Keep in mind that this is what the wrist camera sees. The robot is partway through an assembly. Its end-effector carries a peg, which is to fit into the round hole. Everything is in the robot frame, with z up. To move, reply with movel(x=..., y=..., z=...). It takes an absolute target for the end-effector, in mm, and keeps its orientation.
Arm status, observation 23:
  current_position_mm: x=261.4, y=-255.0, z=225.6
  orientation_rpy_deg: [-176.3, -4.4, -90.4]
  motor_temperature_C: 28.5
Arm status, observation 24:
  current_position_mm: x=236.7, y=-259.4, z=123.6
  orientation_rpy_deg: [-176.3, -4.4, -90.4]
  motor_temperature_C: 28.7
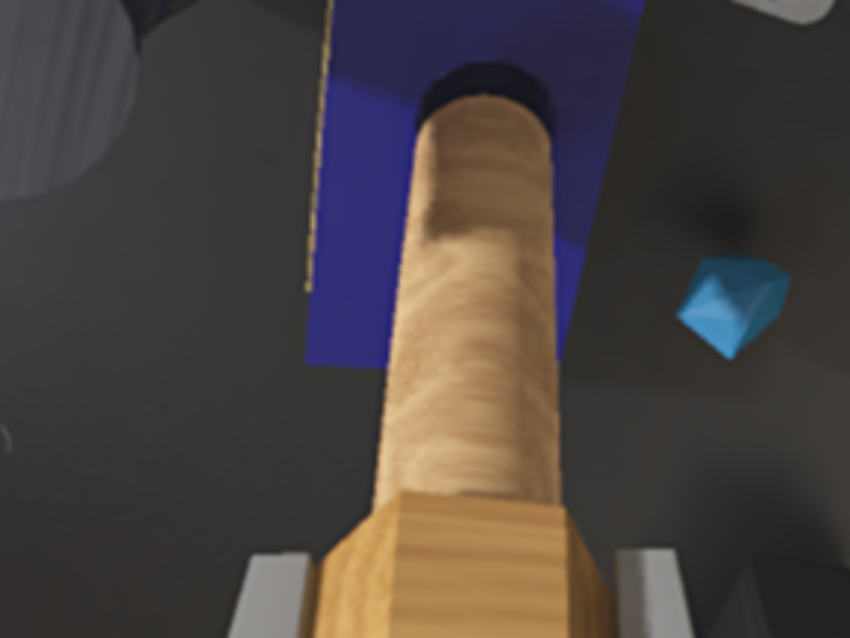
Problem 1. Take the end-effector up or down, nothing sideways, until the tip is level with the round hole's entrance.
movel(x=236.7, y=-259.4, z=115.7)
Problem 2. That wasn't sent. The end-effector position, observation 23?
x=261.4, y=-255.0, z=225.6
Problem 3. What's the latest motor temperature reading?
28.7 C
